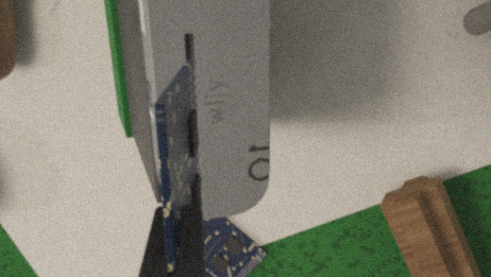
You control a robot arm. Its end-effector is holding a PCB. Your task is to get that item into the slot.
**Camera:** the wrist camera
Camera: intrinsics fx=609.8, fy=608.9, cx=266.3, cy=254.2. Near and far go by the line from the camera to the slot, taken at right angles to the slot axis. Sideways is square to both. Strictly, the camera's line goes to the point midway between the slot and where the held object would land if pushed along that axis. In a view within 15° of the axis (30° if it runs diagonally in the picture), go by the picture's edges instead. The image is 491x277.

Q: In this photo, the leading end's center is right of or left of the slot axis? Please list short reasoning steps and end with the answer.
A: Leading end at (196, 166), slot at (194, 125)
Gap along the axis ≈ 30.1 mm
Pushed straight in, it lands at (174, 124)
Its miss has a component of 17.0 px left
Scale that way ≈ 3.62 px/mm
Offset = 17.0 / 3.62 = 4.7 mm
Final answer: Left

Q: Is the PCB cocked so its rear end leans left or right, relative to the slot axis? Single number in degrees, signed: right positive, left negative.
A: -13

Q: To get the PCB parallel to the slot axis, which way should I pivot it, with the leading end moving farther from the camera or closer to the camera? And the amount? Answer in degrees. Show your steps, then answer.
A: Leading end at (196, 166)
30 mm back along its center line: (180, 215)
If it were straight, that would be at (228, 225)
The difference has a component of 28.7 px closer to the camera
At about 4.51 px/mm, that's 28.7 / 4.51 = 6.4 mm
Its rear end leans asin(6.4 / 30) = 12° that way, so its leading end points farther from the camera
Final answer: 12 degrees closer

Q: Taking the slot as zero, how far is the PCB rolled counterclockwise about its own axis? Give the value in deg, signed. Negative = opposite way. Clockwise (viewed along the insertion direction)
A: -1

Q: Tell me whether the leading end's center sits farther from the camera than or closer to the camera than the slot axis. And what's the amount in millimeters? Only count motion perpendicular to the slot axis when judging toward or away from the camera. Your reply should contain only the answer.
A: 3.2 mm closer

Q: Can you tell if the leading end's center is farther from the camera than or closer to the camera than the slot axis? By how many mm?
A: 3.2 mm closer

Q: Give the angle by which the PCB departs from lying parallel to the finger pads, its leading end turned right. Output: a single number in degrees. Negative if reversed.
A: 0
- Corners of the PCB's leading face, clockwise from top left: (187, 61), (194, 61), (204, 256), (198, 256)
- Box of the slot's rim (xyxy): [184, 33, 203, 205]
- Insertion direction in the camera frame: [-0.30, -0.50, 0.81]
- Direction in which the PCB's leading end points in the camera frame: [0.00, -0.44, 0.90]
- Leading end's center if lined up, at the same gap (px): (220, 167)
